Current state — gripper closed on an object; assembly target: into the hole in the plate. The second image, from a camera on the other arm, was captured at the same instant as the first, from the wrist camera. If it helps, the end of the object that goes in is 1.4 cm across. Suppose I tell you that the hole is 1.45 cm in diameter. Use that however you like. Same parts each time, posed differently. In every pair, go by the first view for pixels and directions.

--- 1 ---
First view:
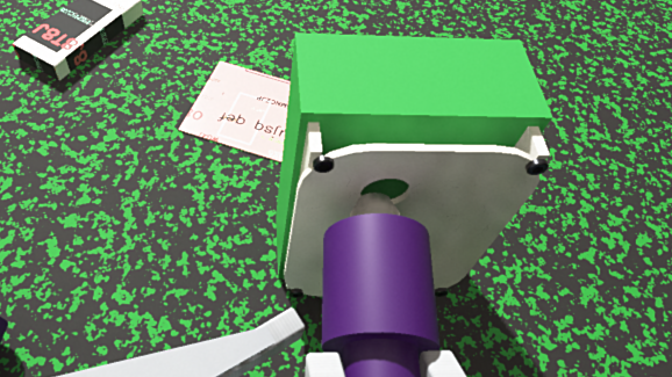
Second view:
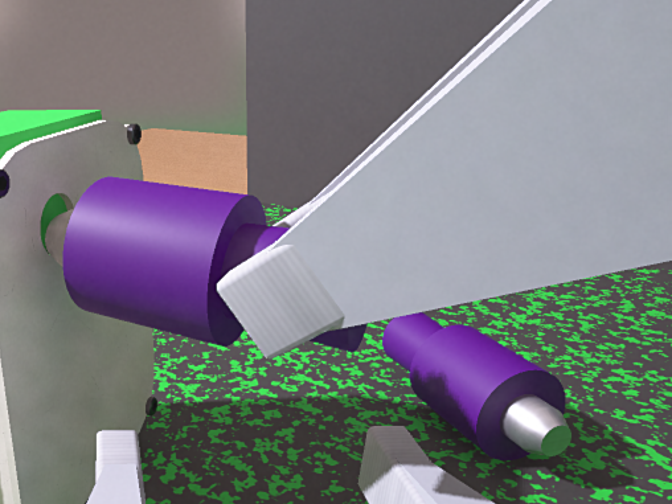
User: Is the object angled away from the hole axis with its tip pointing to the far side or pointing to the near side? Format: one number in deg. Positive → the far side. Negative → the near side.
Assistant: -2

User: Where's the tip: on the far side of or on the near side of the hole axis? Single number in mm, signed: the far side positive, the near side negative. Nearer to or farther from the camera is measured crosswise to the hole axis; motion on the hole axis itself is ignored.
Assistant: 0.4

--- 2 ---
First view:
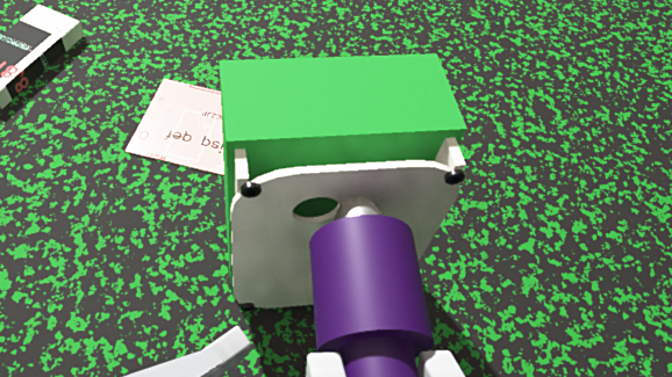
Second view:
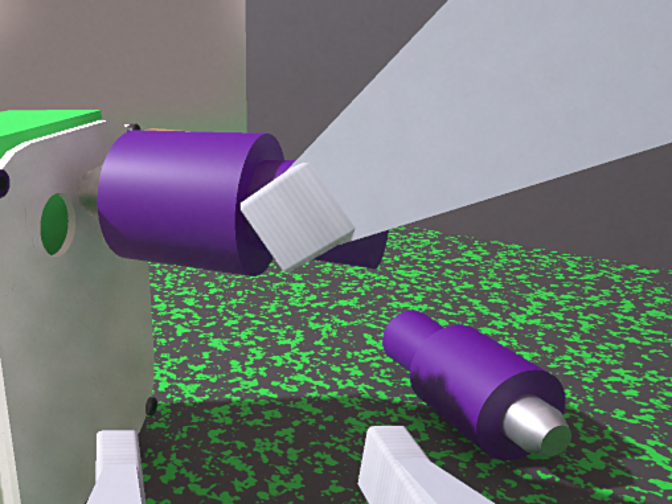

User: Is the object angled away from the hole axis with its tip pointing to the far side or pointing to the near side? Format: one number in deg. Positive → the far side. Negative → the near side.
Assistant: 1

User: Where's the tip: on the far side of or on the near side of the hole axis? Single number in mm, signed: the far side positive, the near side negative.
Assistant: -2.3

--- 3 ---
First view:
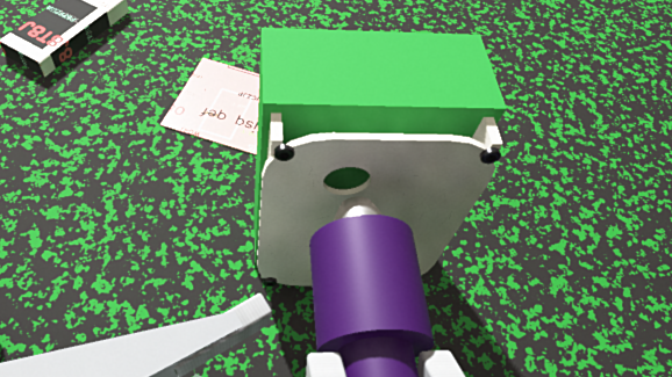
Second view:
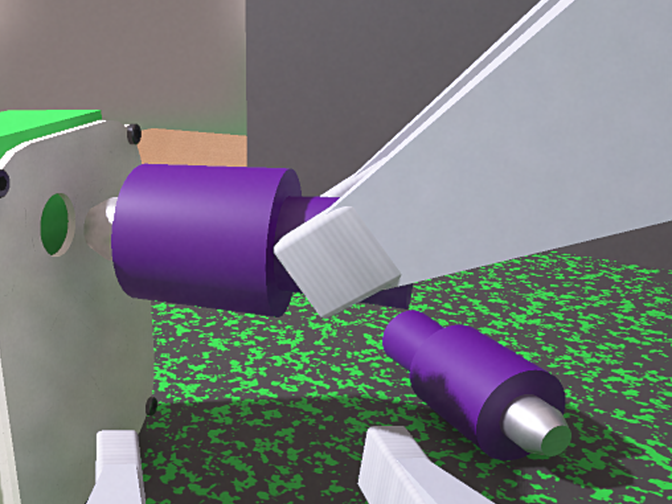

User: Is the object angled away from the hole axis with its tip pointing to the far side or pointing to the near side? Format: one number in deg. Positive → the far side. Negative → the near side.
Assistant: 0

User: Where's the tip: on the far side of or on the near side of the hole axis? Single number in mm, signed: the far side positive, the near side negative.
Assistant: 1.0

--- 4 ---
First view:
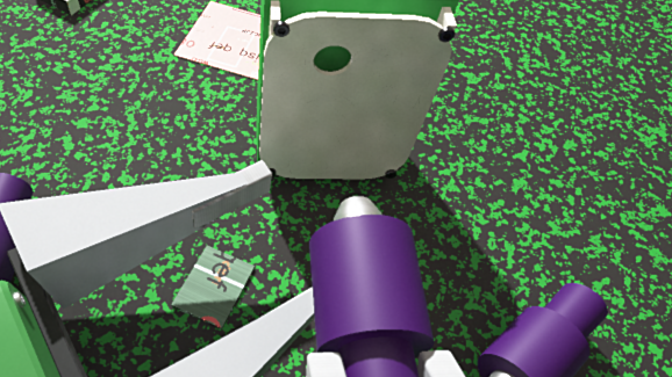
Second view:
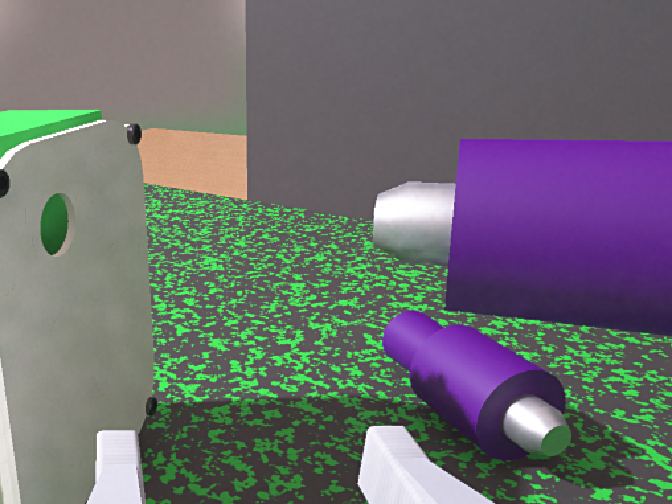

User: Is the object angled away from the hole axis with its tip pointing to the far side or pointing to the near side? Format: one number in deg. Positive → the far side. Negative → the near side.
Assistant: 0

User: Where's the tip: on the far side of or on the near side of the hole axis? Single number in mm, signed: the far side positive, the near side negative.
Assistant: -5.7
